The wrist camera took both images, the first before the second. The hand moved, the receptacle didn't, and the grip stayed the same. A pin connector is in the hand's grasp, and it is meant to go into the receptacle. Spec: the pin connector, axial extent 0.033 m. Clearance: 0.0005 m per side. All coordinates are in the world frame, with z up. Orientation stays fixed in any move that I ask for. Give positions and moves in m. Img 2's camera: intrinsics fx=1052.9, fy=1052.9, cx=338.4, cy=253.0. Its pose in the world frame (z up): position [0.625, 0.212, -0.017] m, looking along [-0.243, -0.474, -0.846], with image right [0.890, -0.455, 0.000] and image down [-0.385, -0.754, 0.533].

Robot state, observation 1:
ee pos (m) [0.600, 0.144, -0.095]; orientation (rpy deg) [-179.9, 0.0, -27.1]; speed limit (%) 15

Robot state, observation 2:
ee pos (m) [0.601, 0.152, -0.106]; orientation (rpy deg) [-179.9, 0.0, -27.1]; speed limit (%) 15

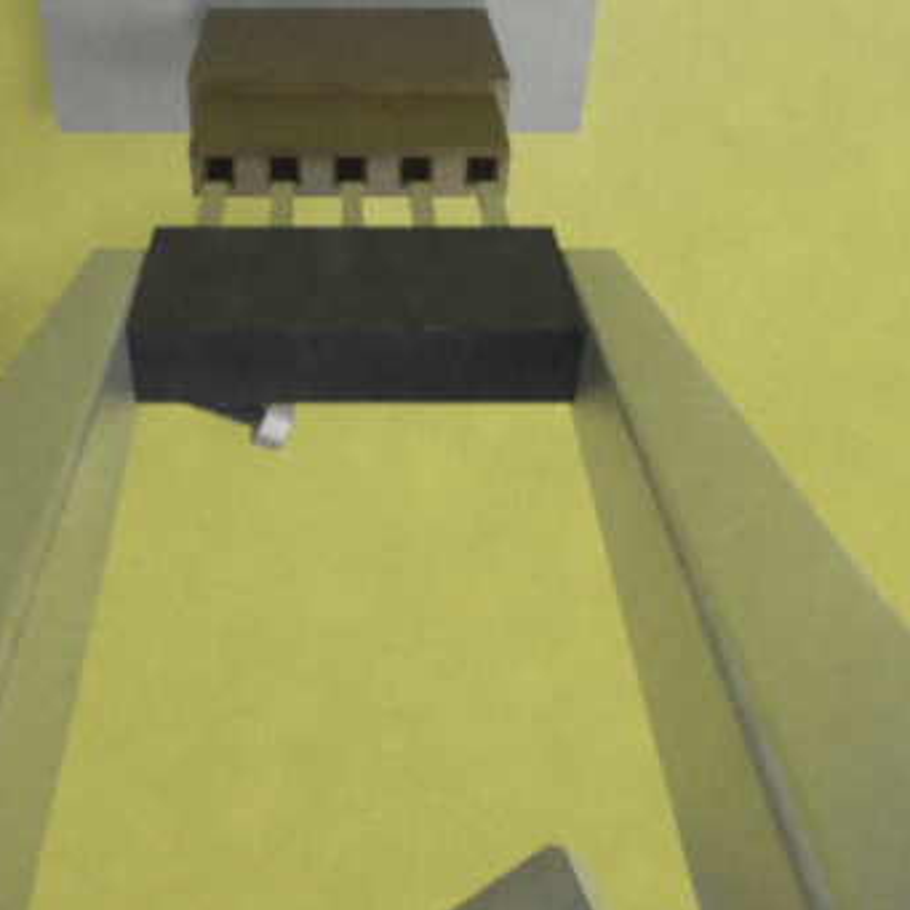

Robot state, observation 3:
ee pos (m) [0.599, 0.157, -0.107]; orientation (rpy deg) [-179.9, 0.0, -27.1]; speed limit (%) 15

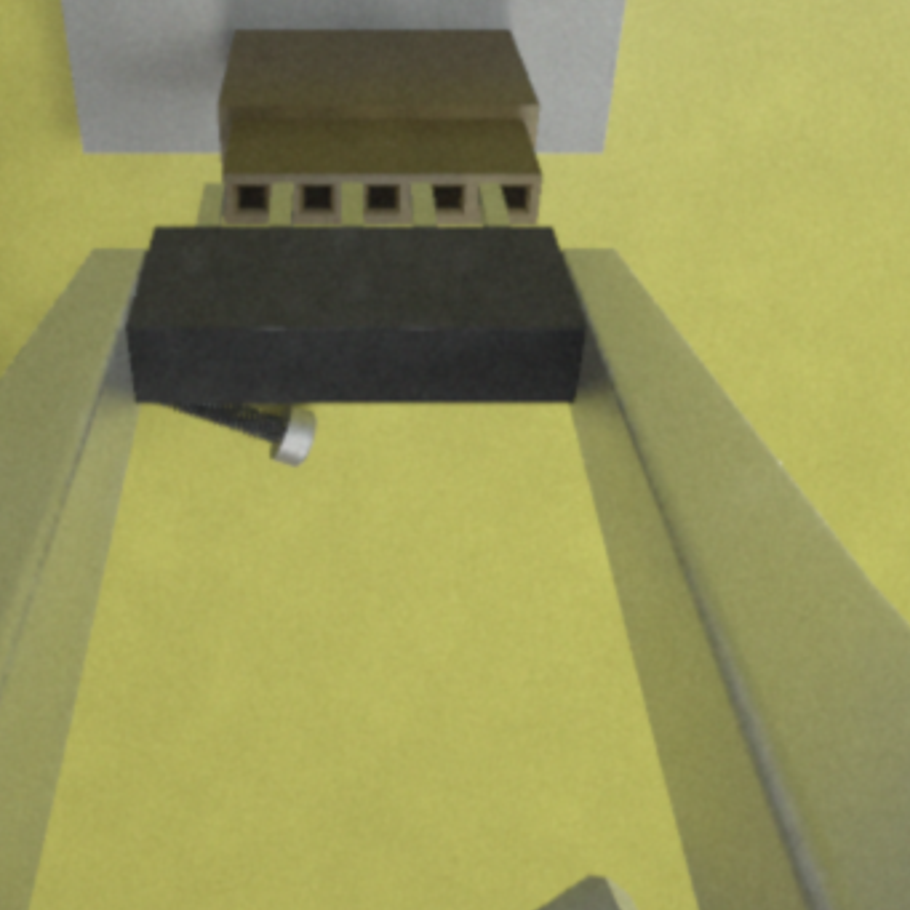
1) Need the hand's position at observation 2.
[0.601, 0.152, -0.106]
